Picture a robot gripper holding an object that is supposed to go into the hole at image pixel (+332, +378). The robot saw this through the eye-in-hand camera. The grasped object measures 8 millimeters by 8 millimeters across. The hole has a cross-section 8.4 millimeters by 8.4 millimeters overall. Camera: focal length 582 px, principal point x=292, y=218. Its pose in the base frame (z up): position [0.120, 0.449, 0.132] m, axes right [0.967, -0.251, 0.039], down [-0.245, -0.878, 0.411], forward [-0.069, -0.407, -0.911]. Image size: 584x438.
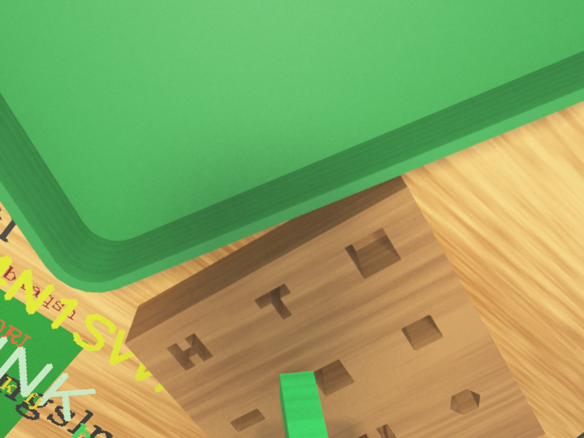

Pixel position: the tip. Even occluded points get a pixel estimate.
x=296, y=384
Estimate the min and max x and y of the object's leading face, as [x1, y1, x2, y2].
[279, 371, 313, 398]
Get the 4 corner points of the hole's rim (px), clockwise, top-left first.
x=309, y=374, x=338, y=359, x=355, y=382, x=325, y=396
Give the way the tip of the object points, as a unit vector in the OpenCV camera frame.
[-0.13, -0.50, 0.85]
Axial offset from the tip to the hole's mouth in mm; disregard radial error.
4.1 mm
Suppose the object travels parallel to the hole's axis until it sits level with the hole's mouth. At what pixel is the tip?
x=295, y=373
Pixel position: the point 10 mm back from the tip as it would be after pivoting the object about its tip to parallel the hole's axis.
x=298, y=414
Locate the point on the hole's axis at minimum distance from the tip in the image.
x=333, y=389
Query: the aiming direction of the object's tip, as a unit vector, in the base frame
[-0.06, 0.13, -0.99]
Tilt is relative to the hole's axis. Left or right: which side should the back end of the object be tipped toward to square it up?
Left
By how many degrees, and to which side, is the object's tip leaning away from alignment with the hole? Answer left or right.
5 degrees, left
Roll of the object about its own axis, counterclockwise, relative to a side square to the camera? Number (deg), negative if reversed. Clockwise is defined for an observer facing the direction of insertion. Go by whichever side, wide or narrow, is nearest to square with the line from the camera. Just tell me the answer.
-8
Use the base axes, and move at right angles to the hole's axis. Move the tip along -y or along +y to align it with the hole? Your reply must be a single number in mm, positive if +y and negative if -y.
-4.0
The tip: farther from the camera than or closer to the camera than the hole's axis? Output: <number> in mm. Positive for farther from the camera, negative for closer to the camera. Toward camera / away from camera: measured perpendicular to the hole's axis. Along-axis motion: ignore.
-2.7
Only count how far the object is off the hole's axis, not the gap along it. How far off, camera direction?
2.7 mm too close to the camera.
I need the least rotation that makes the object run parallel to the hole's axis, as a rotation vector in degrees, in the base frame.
[-7, -4, 0]
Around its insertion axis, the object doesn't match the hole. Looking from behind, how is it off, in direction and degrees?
Clockwise by 31°
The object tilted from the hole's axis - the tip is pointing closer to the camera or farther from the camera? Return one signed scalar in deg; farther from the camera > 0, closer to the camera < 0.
-7
